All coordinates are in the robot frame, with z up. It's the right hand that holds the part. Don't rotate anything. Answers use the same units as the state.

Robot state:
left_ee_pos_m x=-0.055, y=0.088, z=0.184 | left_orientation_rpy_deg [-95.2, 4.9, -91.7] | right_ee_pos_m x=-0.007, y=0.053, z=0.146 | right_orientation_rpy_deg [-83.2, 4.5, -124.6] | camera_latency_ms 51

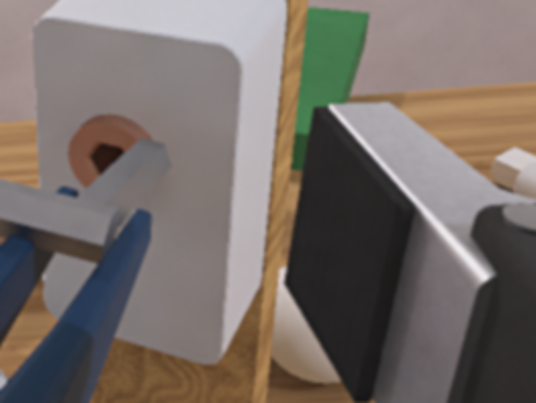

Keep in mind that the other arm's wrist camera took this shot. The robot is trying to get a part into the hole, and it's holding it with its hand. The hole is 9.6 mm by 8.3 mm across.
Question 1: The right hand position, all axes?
x=-0.007, y=0.053, z=0.146
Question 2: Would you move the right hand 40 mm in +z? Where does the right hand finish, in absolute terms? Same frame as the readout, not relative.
x=-0.007, y=0.053, z=0.186
